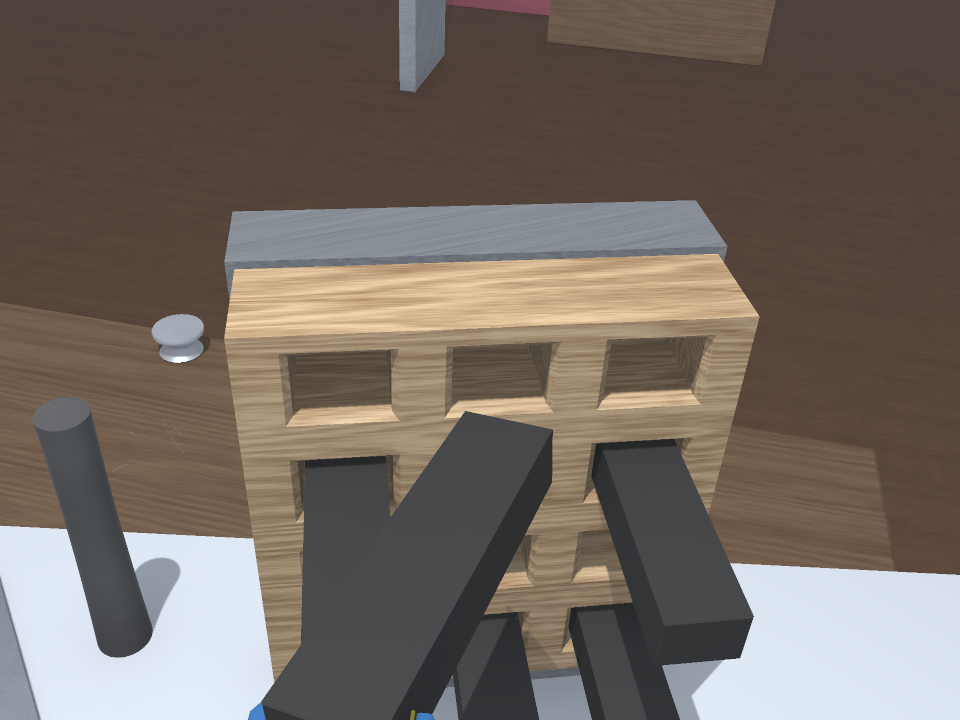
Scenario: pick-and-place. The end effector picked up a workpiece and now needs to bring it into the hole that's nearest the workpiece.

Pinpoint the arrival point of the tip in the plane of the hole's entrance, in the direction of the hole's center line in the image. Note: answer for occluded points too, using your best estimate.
(494, 382)
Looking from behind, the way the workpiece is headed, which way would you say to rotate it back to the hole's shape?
Clockwise.
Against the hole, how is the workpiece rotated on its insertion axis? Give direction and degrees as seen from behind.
Anticlockwise 4.7°
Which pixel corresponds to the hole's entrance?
(501, 380)
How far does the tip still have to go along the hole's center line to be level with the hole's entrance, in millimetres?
25 mm
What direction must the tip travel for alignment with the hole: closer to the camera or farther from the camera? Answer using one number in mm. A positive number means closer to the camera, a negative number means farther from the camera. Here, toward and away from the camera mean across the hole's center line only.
0
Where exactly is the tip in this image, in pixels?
(509, 445)
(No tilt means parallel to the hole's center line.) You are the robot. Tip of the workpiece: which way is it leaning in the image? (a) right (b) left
a
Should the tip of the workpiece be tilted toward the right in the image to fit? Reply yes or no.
no
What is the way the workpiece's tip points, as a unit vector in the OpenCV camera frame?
[0.37, -0.51, 0.78]
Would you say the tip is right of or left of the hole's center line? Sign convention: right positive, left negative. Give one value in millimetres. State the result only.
-2
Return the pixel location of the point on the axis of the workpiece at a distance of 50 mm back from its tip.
(420, 592)
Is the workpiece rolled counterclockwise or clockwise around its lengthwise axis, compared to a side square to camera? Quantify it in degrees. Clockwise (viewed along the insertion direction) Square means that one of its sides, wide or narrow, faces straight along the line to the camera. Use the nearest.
Counterclockwise, 25.0°
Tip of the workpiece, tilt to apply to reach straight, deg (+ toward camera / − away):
9.8°
